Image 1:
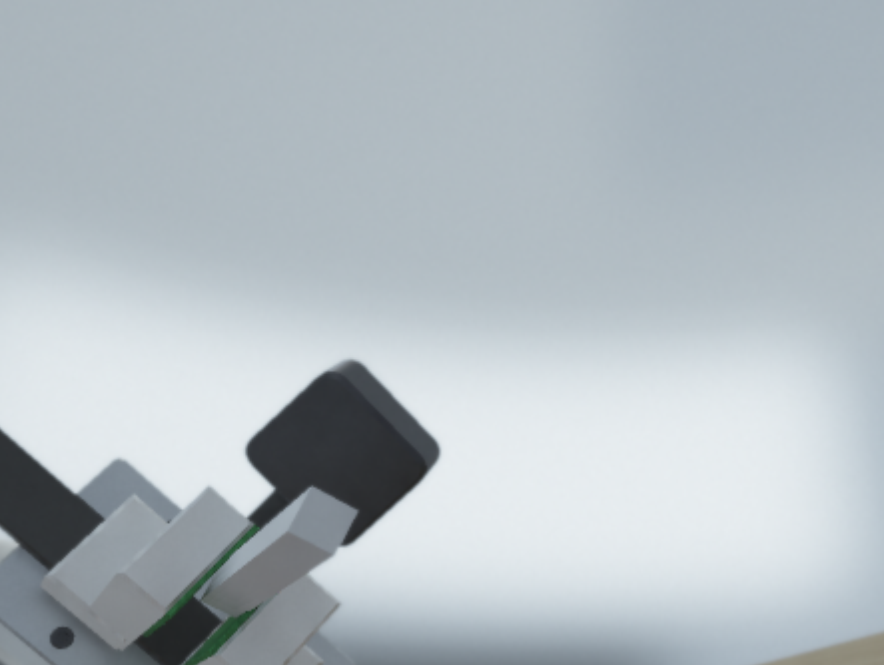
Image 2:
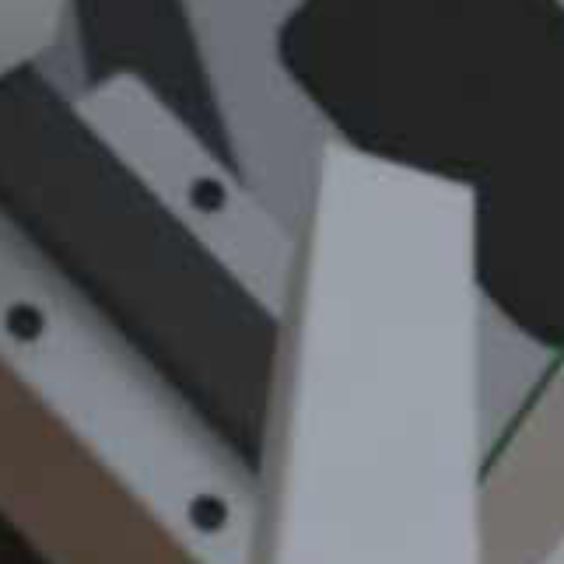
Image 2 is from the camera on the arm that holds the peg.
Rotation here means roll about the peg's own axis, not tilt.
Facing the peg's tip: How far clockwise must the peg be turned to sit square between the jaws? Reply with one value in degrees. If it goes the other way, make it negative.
+15
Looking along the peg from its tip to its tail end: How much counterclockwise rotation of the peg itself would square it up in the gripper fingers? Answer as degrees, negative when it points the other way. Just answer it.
-15
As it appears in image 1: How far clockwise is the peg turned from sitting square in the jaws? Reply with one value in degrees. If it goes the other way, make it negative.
-15
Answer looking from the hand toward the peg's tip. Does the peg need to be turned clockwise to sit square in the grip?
no
